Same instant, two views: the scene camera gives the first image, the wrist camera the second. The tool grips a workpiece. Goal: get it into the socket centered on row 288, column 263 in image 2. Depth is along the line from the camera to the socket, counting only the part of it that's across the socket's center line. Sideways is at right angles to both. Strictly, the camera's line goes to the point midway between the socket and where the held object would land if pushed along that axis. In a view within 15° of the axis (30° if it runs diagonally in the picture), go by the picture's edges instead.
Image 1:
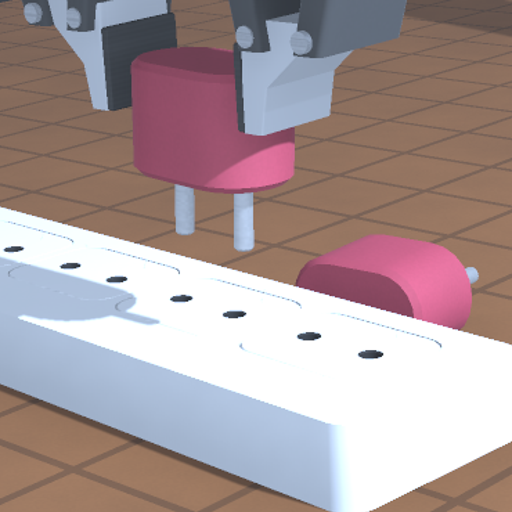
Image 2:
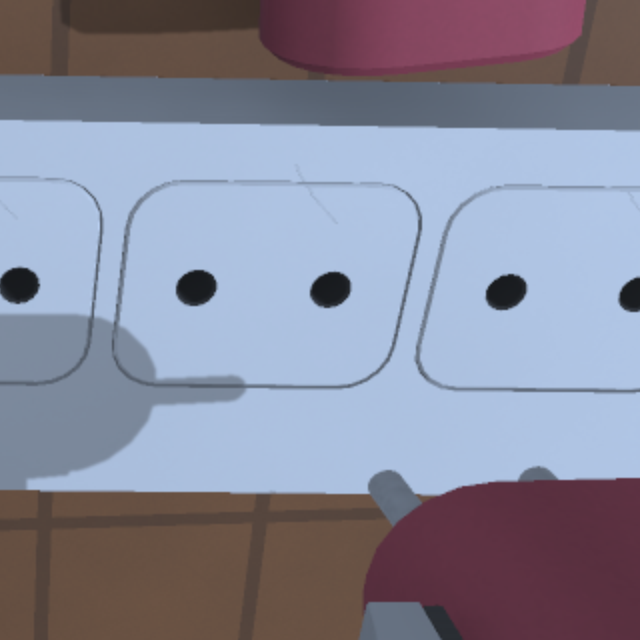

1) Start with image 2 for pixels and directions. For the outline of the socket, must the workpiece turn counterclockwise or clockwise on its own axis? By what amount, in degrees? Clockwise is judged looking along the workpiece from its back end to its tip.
clockwise, 1°

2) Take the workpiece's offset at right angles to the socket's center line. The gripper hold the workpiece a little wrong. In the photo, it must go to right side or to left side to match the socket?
Left side

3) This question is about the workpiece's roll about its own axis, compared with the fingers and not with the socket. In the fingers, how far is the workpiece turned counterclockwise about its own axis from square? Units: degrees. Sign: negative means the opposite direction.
0

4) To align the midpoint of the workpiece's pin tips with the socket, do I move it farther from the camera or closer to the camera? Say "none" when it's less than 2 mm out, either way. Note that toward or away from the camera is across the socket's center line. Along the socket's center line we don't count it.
closer

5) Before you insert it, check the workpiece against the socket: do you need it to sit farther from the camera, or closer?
Closer

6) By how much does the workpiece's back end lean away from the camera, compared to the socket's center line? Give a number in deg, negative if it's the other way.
0
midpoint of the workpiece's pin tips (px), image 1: (214, 241)
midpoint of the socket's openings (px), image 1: (207, 306)
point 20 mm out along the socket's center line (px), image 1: (203, 228)
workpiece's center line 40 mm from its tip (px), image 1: (211, 66)
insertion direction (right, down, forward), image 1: [0.05, 0.94, 0.35]
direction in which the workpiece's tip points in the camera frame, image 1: [0.01, 0.94, 0.35]
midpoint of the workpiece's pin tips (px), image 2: (457, 480)
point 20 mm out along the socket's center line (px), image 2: (317, 367)
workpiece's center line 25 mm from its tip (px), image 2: (586, 632)
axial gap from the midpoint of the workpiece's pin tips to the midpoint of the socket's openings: 23.5 mm
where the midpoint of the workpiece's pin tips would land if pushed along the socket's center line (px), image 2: (376, 375)
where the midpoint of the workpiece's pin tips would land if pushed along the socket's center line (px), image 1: (219, 337)
